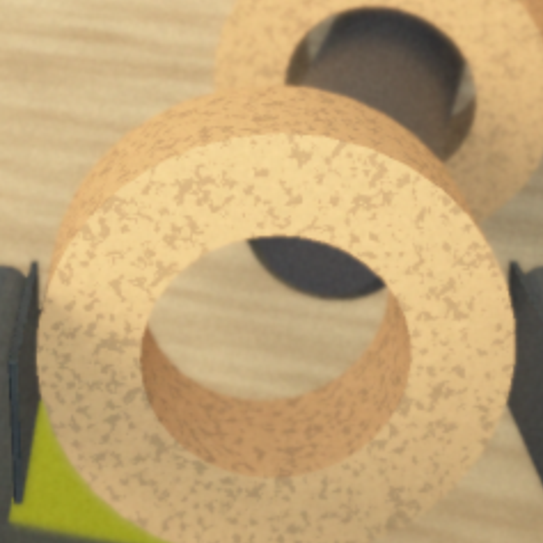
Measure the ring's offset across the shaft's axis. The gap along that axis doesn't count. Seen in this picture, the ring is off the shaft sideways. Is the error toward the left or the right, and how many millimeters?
Toward the left, 2.8 mm

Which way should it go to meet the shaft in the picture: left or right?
Right

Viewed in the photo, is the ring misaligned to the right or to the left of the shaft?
Left

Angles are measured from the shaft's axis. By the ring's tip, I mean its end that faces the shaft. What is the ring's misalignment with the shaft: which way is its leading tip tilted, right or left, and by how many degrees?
Left, 13.1 degrees

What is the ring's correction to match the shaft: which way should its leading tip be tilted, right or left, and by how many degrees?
Right, 13.1 degrees

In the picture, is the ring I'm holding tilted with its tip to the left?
Yes

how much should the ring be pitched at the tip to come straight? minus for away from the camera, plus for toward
+14.1°
